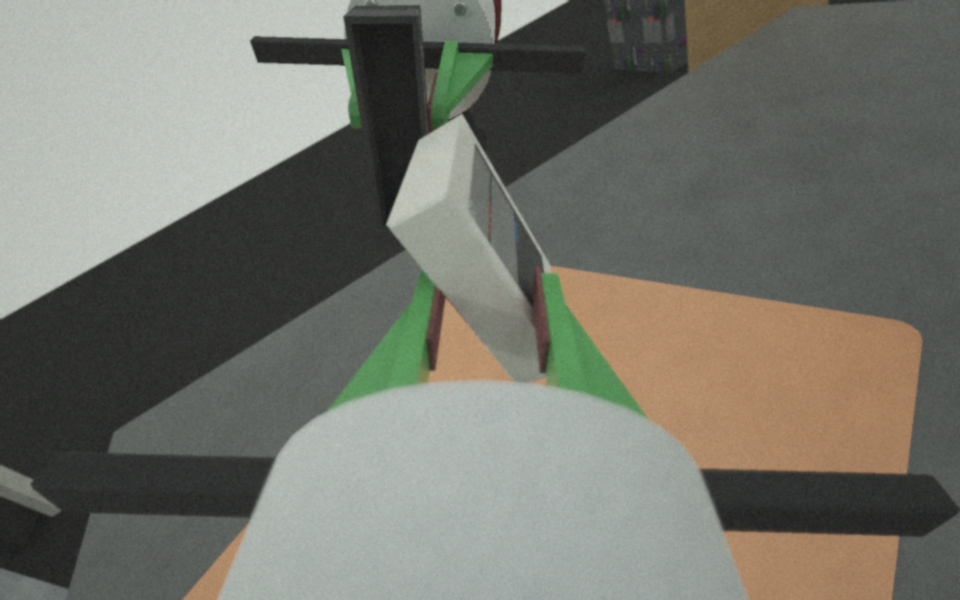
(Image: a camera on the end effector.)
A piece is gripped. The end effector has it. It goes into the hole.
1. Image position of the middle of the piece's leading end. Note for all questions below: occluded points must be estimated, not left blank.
(490, 207)
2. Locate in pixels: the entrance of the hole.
(395, 138)
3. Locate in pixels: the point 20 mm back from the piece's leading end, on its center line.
(490, 240)
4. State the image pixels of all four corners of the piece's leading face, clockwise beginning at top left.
(422, 140), (461, 116), (546, 262), (513, 277)
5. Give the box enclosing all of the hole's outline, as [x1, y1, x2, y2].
[350, 23, 428, 224]
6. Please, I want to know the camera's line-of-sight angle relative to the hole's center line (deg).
20
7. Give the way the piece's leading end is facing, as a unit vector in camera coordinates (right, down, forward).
[0.03, -0.64, 0.77]
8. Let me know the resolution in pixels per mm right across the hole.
3.3
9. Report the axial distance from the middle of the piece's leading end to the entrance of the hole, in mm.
9
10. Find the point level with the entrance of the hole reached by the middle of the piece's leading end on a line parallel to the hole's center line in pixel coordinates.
(487, 193)
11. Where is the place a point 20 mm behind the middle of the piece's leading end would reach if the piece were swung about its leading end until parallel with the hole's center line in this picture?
(497, 240)
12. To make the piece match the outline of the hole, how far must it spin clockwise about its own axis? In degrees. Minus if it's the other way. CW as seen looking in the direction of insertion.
30
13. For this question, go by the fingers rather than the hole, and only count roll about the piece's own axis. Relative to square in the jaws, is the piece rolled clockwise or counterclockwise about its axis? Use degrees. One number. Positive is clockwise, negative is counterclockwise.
-30
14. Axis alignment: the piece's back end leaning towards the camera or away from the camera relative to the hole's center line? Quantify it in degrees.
0°
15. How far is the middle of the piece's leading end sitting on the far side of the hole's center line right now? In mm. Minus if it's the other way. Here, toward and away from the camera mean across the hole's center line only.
19
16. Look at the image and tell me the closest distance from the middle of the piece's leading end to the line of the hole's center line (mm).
34
